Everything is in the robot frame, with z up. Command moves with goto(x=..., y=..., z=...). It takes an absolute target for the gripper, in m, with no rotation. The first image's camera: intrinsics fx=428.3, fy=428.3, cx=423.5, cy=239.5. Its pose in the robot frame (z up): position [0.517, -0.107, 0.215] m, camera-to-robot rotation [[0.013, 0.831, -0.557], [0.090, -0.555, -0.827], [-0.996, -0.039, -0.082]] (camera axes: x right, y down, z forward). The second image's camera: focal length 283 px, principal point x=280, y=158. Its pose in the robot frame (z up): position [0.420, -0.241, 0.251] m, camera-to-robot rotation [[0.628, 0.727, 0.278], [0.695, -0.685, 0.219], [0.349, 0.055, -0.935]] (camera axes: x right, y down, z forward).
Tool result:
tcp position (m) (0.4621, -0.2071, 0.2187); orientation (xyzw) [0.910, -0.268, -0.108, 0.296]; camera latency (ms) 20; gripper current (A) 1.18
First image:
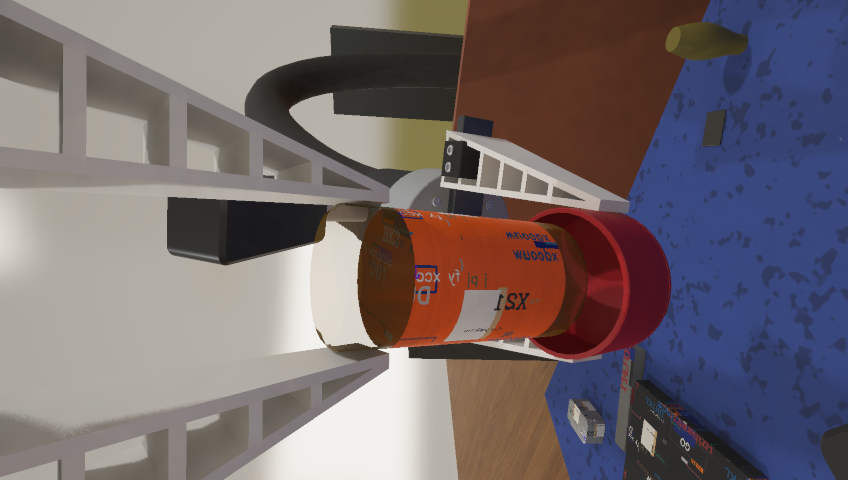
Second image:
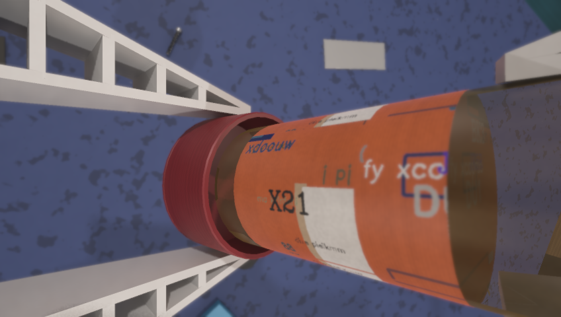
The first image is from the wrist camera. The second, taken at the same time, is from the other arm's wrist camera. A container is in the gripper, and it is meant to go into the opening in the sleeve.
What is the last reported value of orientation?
[0.910, -0.268, -0.108, 0.296]
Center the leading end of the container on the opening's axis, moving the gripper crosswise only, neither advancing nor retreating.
goto(x=0.4646, y=-0.2050, z=0.2169)
